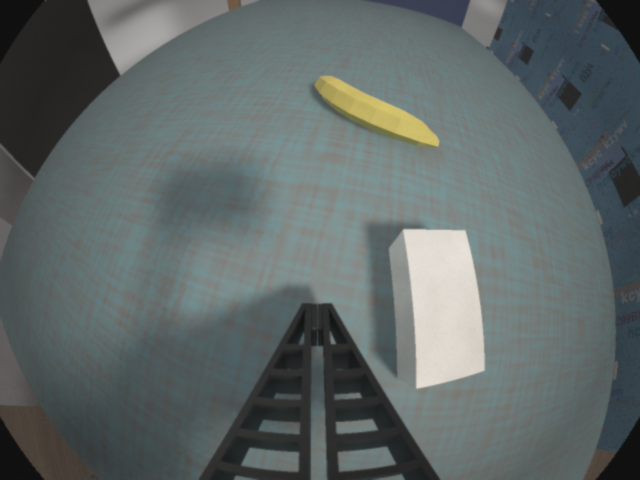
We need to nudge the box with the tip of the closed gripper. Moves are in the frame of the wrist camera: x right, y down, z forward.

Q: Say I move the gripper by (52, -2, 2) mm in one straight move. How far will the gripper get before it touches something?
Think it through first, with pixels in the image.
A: Path of the gripper's tip: (317, 312) to (425, 302)
Height above the table: 13 mm to 13 mm
After 27 mm, a finger hits the box at (416, 357).
Answer: About 27 mm
